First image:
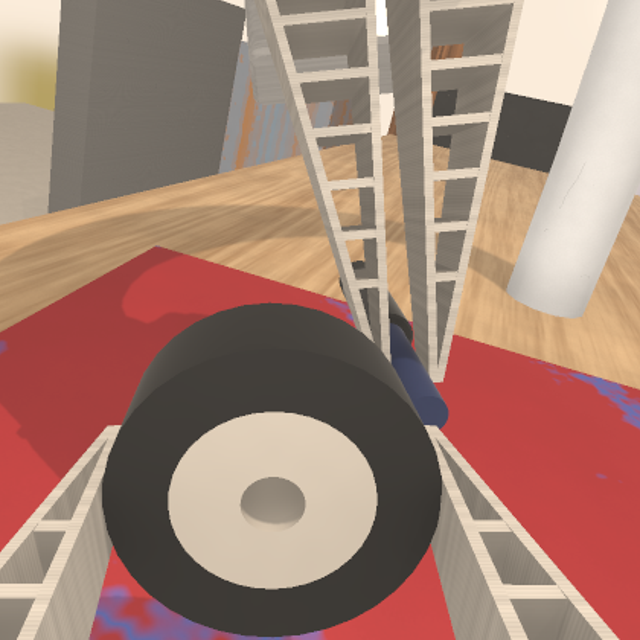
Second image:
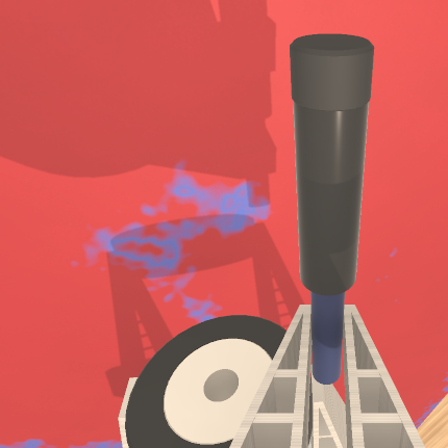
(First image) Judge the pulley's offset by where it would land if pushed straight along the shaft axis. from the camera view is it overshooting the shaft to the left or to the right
to the left
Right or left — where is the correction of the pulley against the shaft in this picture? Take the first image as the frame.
Right
